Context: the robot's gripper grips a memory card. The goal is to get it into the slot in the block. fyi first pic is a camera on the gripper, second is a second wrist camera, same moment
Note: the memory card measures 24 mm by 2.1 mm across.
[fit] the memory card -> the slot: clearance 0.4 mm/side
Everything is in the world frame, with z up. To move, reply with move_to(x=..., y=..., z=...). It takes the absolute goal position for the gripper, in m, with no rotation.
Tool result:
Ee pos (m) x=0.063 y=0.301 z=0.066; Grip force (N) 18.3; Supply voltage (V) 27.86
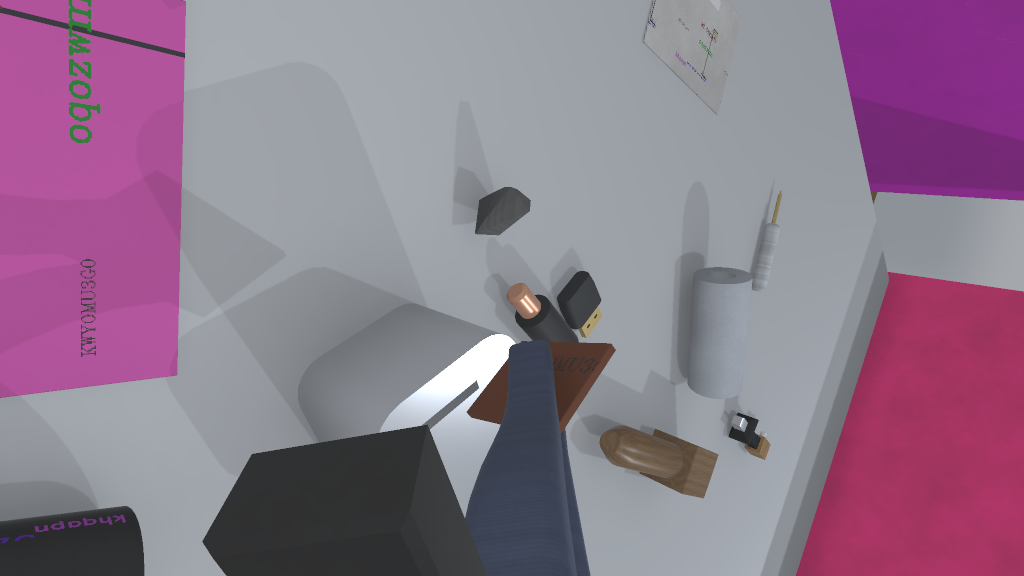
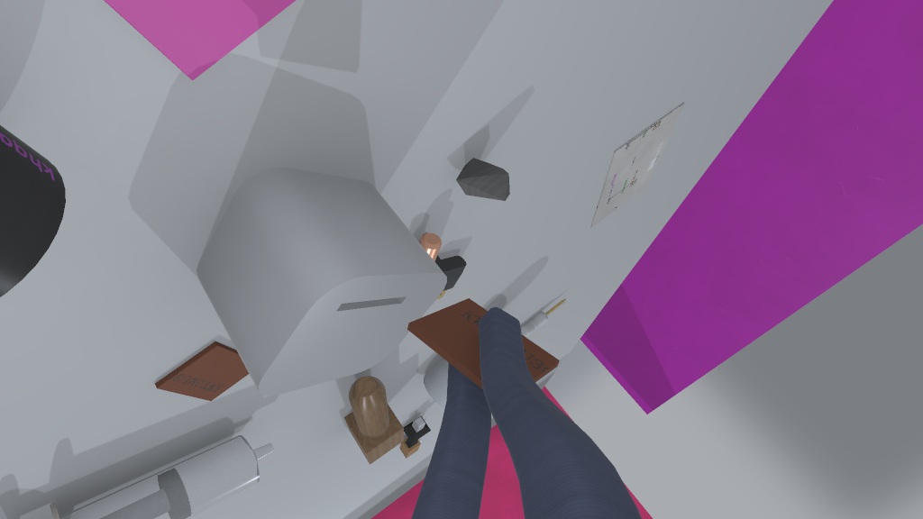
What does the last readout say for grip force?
18.3 N
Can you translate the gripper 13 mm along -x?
move_to(x=0.050, y=0.301, z=0.066)
